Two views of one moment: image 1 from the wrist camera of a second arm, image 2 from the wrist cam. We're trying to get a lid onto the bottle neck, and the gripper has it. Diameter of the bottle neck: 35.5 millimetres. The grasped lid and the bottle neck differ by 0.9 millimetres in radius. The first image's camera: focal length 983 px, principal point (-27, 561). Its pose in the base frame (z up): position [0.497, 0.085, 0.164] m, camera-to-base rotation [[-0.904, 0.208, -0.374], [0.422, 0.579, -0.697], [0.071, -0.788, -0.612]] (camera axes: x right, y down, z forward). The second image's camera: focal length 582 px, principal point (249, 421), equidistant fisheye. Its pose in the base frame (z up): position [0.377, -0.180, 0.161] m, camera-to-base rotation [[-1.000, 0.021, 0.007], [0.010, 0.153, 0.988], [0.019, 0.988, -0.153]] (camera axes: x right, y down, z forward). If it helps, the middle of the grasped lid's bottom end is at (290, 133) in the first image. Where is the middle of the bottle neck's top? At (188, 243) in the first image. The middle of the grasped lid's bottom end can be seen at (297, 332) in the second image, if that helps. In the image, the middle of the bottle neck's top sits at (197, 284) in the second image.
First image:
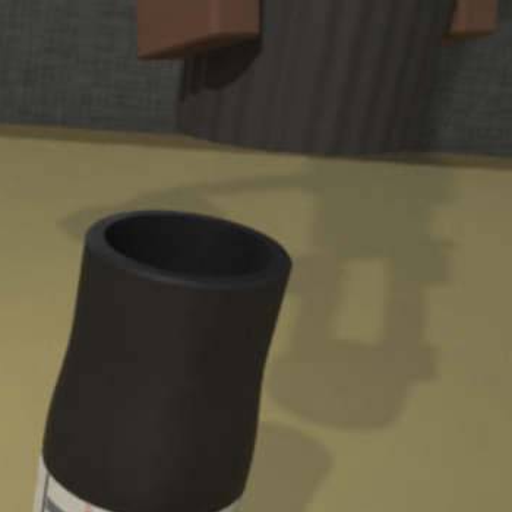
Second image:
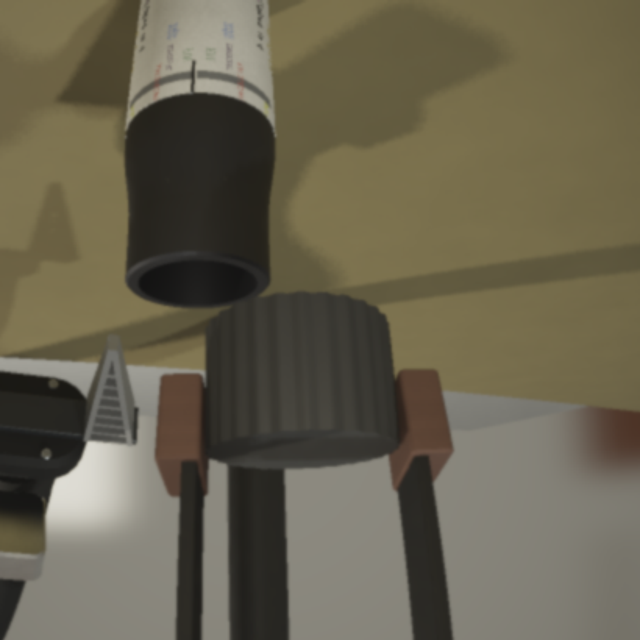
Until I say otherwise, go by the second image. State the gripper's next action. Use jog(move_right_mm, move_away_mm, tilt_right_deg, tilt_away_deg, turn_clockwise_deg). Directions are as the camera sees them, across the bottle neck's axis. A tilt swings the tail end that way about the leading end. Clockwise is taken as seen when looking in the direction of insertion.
jog(-22.9, 7.4, 0, 6, 0)
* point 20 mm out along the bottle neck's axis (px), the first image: (214, 119)
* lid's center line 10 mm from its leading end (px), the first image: (302, 69)
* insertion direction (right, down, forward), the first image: [-0.07, 0.79, 0.61]
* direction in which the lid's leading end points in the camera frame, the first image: [-0.03, 0.84, 0.54]
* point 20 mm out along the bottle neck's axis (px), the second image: (197, 364)
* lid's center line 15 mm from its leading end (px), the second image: (300, 397)
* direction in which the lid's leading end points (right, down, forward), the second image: [-0.02, -0.97, 0.25]
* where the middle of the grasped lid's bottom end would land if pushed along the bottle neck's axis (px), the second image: (294, 271)
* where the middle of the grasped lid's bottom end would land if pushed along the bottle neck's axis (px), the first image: (268, 219)
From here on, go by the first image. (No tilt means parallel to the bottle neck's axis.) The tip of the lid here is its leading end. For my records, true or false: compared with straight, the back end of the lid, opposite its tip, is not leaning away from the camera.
False
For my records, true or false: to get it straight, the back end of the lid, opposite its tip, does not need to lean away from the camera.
True
